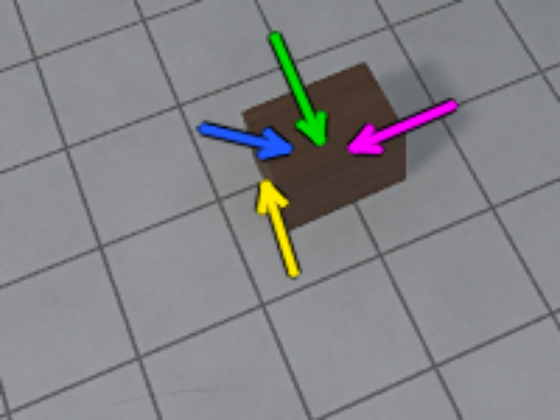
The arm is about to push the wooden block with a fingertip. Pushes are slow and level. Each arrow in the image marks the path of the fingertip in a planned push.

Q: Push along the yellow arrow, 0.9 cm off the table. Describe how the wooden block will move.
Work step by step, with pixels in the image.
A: The push goes from (293, 272) to (265, 185).
In the image, it goes mostly up.
The center of mass is at (326, 147). Projected to the push's height, it's at (327, 157).
The push's line passes left of the center of mass.
Pushing up, left of the center of mass, turns it clockwise.
Answer: It slides, and turns clockwise by about 40° (seen from above).
